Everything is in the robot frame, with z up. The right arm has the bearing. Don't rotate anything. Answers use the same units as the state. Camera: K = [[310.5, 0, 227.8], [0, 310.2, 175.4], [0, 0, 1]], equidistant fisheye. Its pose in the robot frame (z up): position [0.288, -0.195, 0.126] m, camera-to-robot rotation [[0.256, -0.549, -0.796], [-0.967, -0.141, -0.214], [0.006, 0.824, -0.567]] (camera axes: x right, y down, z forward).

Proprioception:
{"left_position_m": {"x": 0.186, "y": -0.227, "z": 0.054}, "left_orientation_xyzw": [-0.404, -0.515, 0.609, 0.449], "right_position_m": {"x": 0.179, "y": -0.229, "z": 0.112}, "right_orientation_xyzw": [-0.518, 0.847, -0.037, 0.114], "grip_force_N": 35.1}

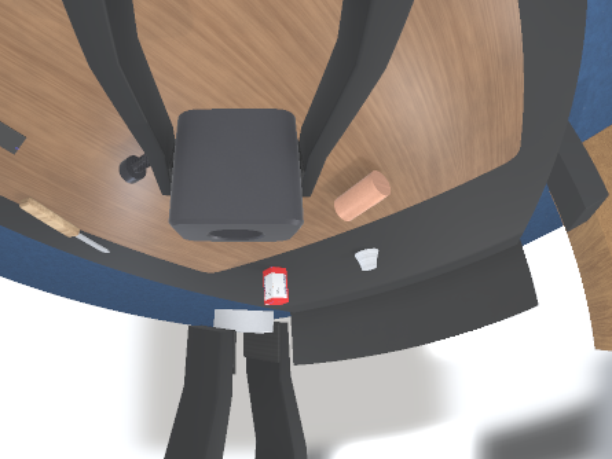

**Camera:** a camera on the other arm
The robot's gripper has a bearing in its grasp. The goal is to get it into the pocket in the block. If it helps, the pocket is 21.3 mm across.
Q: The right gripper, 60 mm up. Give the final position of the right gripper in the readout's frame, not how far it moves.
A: {"x": 0.179, "y": -0.229, "z": 0.172}
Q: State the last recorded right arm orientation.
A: [-0.518, 0.847, -0.037, 0.114]
